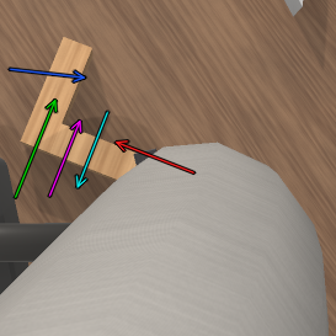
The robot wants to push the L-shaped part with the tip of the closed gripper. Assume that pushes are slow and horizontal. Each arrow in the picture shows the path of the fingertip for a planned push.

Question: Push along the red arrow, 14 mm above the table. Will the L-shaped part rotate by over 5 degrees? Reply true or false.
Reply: false
